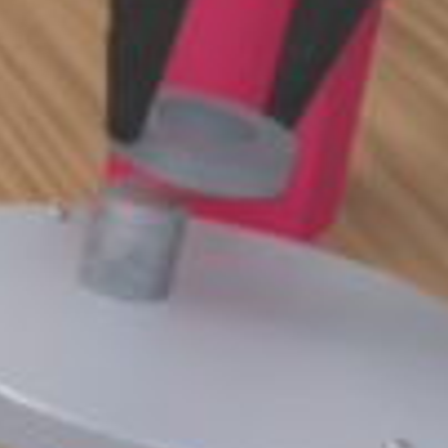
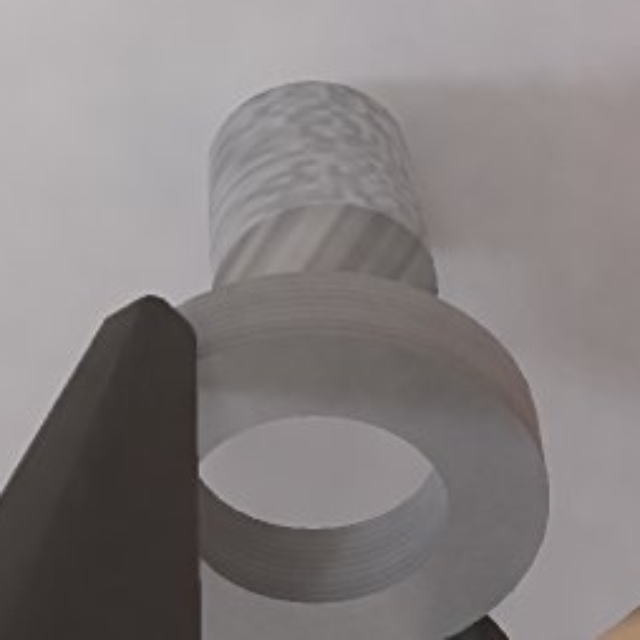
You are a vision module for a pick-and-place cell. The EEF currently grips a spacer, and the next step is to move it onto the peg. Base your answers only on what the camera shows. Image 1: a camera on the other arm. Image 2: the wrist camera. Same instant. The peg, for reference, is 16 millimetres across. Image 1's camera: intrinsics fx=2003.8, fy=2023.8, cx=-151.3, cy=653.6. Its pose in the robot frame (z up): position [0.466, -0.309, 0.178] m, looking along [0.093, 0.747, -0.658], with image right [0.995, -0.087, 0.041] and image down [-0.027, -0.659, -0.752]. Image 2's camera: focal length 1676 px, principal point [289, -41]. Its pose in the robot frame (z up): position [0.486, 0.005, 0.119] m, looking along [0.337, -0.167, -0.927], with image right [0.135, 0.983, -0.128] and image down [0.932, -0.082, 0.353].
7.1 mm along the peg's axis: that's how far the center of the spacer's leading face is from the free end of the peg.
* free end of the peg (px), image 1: [144, 192]
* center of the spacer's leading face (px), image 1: [194, 159]
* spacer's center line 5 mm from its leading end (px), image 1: [203, 129]
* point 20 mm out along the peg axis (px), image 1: [172, 71]
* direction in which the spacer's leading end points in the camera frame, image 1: [-0.20, 0.81, 0.55]
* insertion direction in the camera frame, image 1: [-0.15, 0.85, 0.50]
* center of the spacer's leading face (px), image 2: [314, 440]
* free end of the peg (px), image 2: [324, 297]
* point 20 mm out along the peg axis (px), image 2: [351, 508]
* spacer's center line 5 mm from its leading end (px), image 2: [314, 497]
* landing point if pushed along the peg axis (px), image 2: [306, 370]
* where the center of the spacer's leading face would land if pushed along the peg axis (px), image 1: [184, 201]

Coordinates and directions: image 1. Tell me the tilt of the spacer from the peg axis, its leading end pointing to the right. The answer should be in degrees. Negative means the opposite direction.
-4

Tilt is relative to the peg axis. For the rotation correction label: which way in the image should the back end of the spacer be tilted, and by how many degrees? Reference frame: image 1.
Left, 4°

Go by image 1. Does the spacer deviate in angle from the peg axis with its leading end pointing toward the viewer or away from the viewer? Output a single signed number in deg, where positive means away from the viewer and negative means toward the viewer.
3

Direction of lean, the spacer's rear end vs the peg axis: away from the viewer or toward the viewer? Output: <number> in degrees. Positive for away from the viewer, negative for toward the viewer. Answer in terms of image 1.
-3

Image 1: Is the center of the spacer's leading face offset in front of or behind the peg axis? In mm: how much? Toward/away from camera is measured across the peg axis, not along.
in front, 0.1 mm

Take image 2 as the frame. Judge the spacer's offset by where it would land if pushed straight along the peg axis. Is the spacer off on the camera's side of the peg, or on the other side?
the other side

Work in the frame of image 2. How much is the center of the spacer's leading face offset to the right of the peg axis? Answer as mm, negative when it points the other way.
-1.9

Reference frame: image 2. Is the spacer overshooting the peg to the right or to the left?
left

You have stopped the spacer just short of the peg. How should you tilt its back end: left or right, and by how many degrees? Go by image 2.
Right, 4°

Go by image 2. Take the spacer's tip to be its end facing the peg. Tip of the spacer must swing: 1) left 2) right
1
